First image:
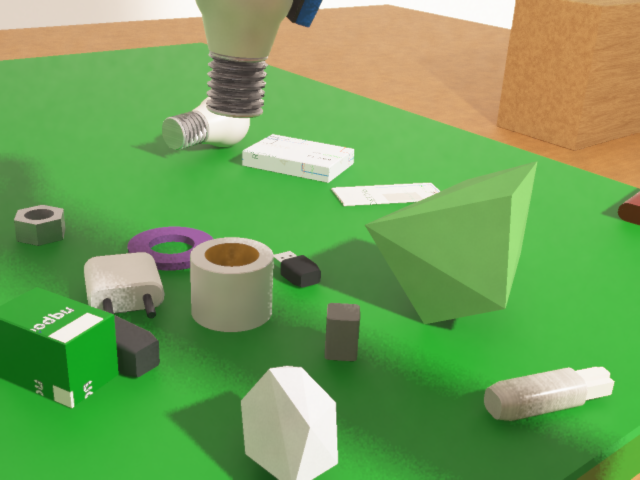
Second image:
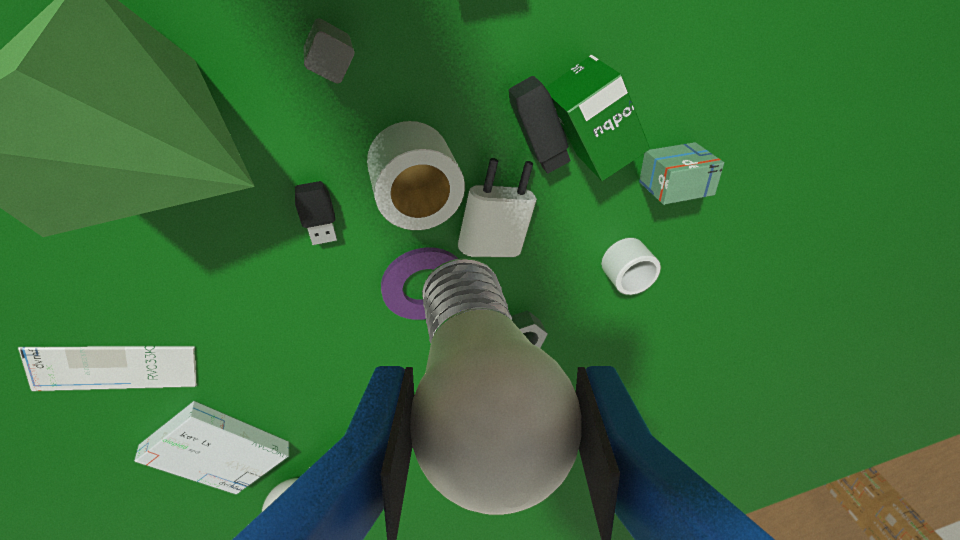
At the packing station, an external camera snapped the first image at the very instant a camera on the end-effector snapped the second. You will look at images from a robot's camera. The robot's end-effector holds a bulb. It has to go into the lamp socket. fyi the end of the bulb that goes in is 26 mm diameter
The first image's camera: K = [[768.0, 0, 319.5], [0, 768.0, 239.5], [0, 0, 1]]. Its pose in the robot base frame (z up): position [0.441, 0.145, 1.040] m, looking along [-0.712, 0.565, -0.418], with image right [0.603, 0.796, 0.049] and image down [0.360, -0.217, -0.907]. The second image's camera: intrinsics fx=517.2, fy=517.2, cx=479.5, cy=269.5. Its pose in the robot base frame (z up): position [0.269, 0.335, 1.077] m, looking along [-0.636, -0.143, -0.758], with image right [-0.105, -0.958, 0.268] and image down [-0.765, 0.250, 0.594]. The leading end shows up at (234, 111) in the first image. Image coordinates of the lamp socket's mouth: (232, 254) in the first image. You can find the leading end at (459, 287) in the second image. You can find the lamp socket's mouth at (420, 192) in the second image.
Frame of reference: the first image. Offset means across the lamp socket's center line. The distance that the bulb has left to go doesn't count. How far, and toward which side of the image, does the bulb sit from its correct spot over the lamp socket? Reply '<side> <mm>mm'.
right 1mm

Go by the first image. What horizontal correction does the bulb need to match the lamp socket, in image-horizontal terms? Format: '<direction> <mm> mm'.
left 1 mm

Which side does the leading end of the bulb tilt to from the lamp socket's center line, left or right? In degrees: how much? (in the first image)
4 degrees left

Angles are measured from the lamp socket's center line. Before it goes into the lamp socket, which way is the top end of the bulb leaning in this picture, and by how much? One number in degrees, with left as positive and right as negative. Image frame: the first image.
-4°

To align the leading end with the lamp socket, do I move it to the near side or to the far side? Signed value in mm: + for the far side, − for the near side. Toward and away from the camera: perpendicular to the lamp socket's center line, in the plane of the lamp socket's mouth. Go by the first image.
3

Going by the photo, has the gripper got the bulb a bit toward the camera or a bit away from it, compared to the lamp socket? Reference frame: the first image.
A bit toward the camera, 3 mm.
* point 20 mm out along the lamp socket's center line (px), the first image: (232, 216)
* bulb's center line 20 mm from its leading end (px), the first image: (237, 65)
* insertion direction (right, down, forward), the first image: [-0.05, 0.91, 0.42]
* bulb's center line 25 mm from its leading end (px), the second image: (474, 340)
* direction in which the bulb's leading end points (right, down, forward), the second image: [-0.20, -0.60, 0.78]
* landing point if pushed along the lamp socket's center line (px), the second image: (420, 186)
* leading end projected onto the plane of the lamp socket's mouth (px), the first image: (234, 256)

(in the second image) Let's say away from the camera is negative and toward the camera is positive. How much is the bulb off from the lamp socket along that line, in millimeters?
+3 mm

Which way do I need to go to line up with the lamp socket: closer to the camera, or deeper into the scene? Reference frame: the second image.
Deeper into the scene.
